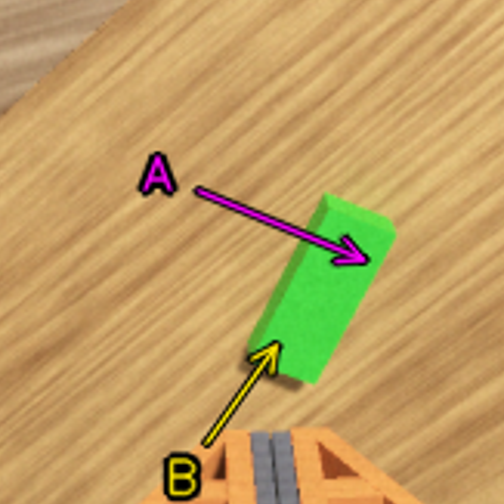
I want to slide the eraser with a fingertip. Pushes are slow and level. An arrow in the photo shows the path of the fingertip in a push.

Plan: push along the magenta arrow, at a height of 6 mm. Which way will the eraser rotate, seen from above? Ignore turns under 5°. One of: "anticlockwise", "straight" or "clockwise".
clockwise

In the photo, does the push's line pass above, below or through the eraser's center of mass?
Above it

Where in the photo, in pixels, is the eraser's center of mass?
[319, 290]

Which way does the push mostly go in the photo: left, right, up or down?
right

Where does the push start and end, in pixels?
From [198, 190] to [363, 259]
